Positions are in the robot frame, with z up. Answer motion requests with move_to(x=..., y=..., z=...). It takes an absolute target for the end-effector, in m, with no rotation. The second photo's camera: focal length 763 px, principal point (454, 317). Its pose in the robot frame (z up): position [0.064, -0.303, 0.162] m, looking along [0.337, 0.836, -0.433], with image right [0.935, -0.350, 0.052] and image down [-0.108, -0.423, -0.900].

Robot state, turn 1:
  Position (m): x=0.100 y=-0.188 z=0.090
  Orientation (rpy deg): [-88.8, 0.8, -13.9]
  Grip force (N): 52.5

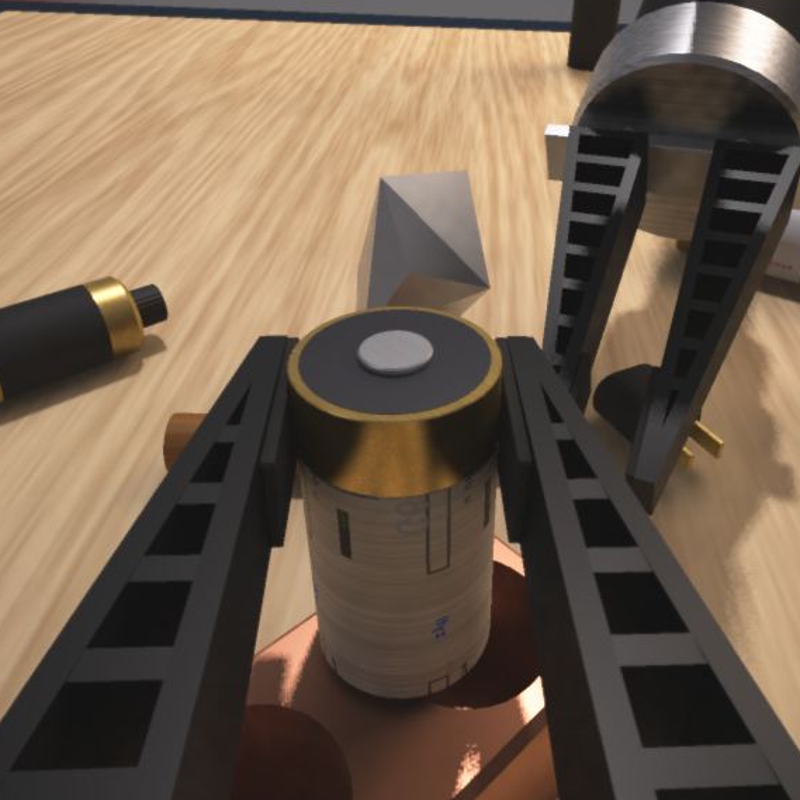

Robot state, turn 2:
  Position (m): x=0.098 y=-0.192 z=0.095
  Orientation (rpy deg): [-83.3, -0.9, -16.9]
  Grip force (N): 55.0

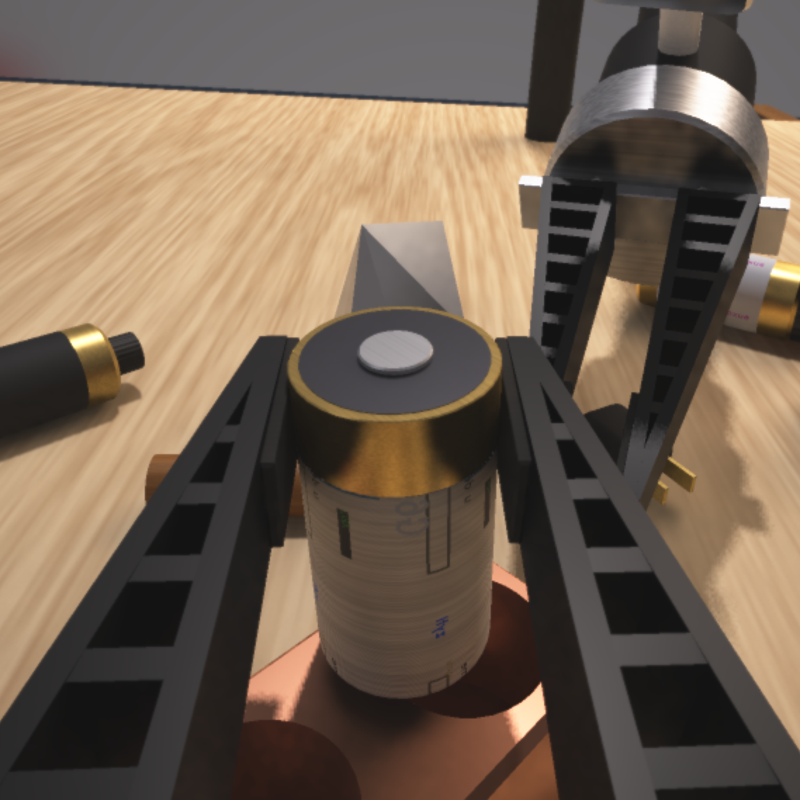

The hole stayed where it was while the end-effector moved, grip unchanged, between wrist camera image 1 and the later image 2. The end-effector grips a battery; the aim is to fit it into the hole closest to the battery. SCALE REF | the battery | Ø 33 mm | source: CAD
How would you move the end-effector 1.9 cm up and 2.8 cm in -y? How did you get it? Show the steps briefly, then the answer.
Now at x=0.098 y=-0.192 z=0.095
Move by x=0.000 y=-0.028 z=0.019
x: 0.098 + 0.000 = 0.098
y: -0.192 - 0.028 = -0.220
z: 0.095 + 0.019 = 0.114
Final answer: move_to(x=0.098, y=-0.220, z=0.114)
